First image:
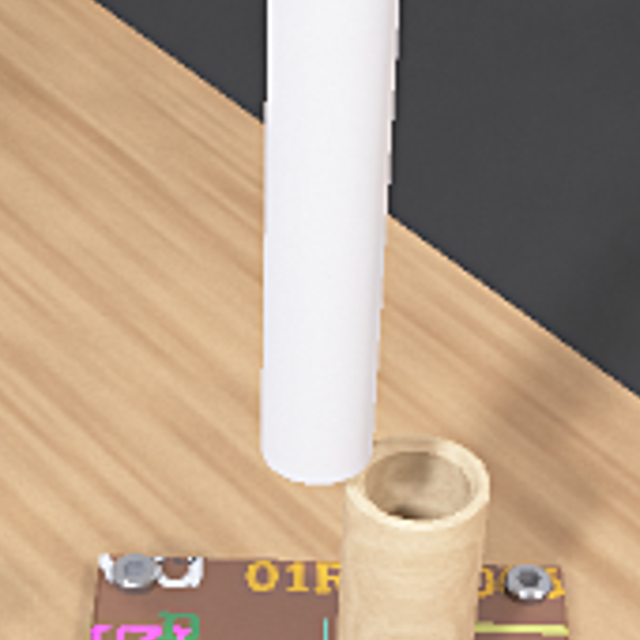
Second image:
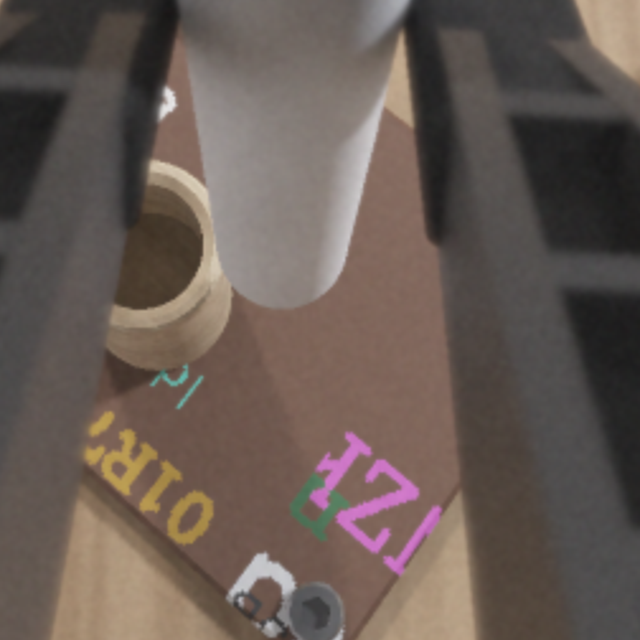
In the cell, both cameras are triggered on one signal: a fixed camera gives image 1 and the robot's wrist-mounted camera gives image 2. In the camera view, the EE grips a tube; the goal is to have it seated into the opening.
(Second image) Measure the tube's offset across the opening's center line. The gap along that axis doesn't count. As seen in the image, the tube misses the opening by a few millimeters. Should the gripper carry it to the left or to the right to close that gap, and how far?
To the left, 15.3 mm
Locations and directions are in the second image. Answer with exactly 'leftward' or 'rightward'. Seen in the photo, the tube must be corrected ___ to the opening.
leftward
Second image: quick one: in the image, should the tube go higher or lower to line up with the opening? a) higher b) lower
a
